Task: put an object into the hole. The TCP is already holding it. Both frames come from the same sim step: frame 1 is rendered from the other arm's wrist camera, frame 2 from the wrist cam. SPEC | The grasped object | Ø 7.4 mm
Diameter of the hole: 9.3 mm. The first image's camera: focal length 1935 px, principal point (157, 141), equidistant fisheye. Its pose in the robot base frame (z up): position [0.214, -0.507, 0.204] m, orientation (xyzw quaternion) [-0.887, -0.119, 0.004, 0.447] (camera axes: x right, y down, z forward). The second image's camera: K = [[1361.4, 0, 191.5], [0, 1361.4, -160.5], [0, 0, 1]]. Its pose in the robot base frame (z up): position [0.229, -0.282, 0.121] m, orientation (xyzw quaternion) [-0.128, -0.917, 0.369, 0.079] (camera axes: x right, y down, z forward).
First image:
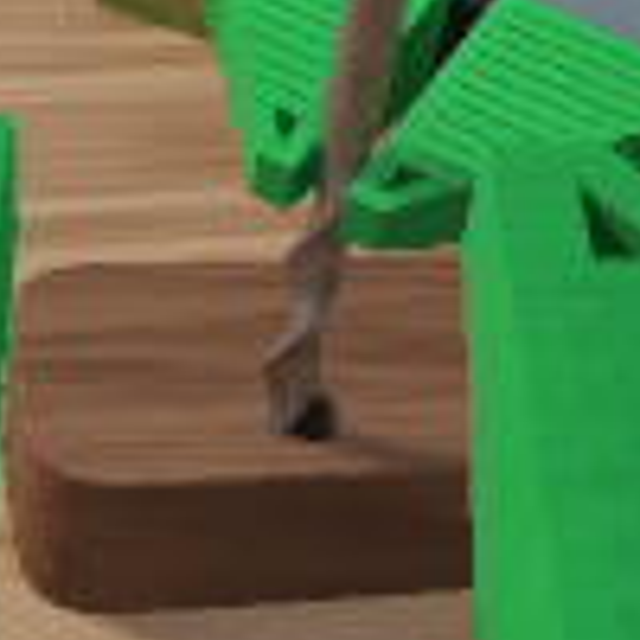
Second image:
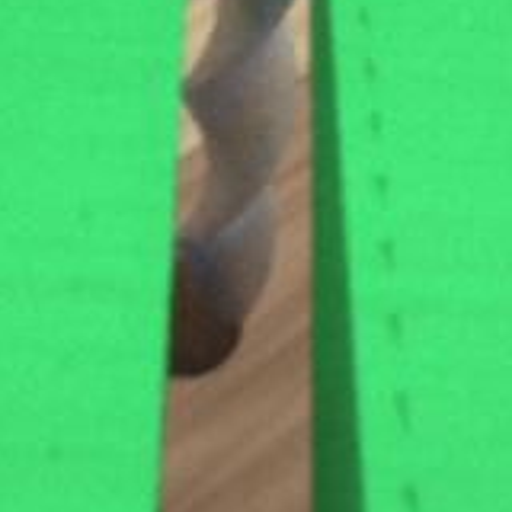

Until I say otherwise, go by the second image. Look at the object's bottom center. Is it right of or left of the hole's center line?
Right
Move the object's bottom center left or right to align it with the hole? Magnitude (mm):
3 mm left
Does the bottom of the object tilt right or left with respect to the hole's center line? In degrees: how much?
1.3° right
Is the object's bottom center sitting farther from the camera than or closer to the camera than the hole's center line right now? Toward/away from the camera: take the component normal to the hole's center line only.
Farther
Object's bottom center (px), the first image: (280, 417)
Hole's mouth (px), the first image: (308, 415)
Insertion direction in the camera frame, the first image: [-0.10, 0.79, 0.60]
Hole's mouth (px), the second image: (181, 317)
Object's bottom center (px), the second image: (220, 281)
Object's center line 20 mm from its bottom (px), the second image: (233, 135)
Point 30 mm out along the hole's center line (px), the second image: (204, 82)
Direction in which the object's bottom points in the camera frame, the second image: [-0.03, 0.70, 0.72]
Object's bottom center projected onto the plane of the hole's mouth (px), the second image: (220, 282)
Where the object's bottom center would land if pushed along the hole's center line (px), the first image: (280, 418)
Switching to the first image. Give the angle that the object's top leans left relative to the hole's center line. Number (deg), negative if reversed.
-1.2
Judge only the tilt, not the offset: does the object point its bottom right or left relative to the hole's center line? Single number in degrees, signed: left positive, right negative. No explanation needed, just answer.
1.2
